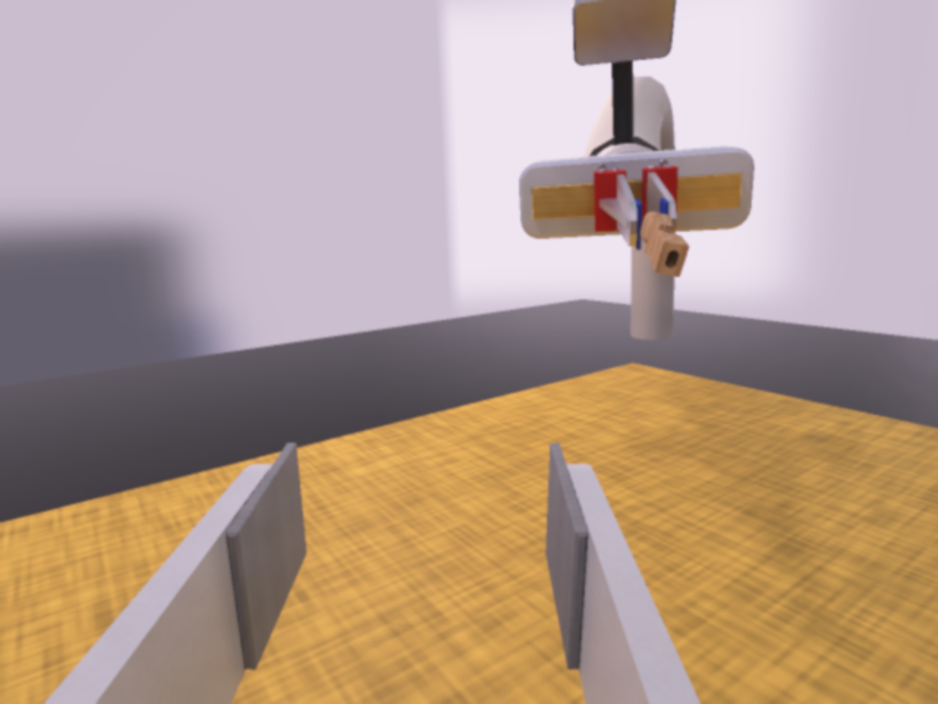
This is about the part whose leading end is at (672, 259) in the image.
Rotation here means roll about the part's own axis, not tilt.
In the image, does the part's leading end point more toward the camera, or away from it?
toward

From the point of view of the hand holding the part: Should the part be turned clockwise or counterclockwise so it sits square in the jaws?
clockwise
